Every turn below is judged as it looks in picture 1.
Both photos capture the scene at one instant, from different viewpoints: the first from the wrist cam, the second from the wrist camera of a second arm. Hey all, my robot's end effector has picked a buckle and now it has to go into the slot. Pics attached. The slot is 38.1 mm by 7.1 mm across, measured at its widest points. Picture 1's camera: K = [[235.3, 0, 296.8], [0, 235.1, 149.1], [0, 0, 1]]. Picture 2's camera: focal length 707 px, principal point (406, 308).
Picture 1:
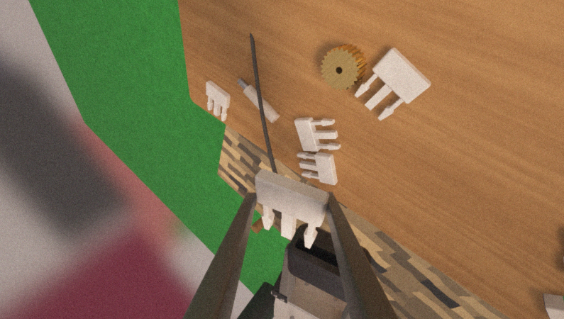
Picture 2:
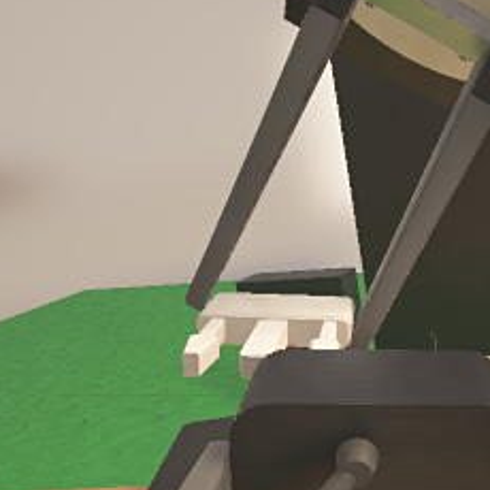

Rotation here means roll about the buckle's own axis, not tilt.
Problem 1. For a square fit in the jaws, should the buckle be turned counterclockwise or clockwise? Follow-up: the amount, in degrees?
Counterclockwise, 25.3°

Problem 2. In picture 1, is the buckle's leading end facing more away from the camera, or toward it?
Away
